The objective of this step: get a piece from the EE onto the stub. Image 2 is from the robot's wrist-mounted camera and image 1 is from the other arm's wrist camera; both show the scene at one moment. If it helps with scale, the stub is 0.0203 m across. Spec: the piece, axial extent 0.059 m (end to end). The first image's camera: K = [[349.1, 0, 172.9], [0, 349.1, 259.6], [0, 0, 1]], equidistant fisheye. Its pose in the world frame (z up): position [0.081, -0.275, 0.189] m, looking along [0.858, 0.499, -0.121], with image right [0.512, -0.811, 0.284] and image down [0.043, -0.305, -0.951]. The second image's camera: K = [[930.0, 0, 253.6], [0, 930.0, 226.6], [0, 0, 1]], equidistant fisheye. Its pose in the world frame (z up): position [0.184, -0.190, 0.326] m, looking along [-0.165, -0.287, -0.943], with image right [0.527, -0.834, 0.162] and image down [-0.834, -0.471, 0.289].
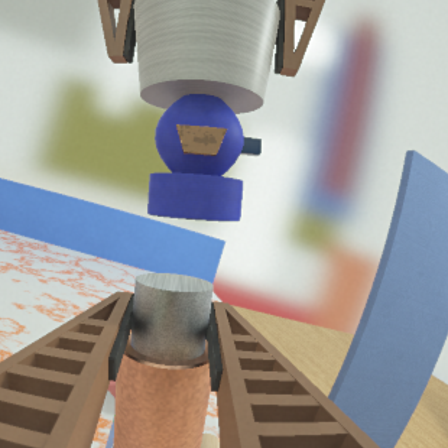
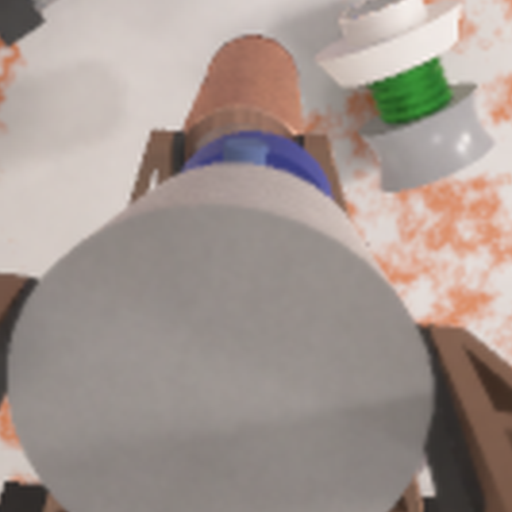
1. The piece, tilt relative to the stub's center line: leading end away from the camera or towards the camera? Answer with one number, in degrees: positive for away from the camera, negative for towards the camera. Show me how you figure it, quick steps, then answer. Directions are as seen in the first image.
If it were straight, the piece would be seen about 88° from end-on
It's seen about 87° from end-on
Its rear end leans 88 - 87 = 1° towards the camera, so its leading end points away from the camera
Answer: 1
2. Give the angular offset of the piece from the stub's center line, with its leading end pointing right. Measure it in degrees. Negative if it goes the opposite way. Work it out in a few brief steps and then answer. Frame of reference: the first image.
Leading end at (193, 217)
50 mm back along its center line: (205, 41)
If it were straight, that would be at (211, 43)
The difference has a component of 6.2 px left
At about 3.61 px/mm, that's 6.2 / 3.61 = 1.7 mm
Its rear end leans asin(1.7 / 50) = 2° that way, so its leading end points right
Answer: 2
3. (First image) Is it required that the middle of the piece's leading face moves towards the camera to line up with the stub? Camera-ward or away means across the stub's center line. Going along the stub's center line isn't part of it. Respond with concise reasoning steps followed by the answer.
The first image: leading end at (193, 217), stub at (174, 281)
The second image: leading end at (252, 209), stub at (235, 202)
Let g be the gap along the axis, d the offset away from the first image's camera, and s the offset to the right in the first image
s ≈ 3.2 mm
In the first image it looks 17.4 mm out along the axis: 0.98 g + 0.22 d = 17.4
In the second image it looks 0.6 mm out along the axis: 0.3 g - 0.95 d - 0.09 s = 0.6
Solving: g = 16.8 mm, d = 4.4 mm
Answer: yes
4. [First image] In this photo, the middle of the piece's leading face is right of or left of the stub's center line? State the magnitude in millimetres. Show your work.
Leading end at (193, 217), stub at (174, 281)
Gap along the axis ≈ 16.9 mm
Pushed straight on, it lands at (186, 279)
Its miss has a component of 12.1 px right
Scale that way ≈ 3.77 px/mm
Offset = 12.1 / 3.77 = 3.2 mm
Answer: right, 3.2 mm
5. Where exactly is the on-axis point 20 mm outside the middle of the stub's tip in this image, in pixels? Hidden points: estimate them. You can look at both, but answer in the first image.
(182, 204)
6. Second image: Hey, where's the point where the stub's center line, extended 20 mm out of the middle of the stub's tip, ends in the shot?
(230, 242)
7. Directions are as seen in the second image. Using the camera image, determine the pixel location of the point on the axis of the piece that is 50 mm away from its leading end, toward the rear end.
(224, 364)
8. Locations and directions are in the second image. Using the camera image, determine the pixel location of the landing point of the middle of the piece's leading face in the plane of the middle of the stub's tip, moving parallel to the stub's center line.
(255, 178)
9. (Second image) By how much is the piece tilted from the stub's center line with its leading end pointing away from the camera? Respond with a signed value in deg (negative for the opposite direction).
-1
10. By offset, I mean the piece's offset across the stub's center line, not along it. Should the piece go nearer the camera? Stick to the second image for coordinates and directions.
No
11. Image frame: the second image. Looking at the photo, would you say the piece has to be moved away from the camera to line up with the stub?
Yes
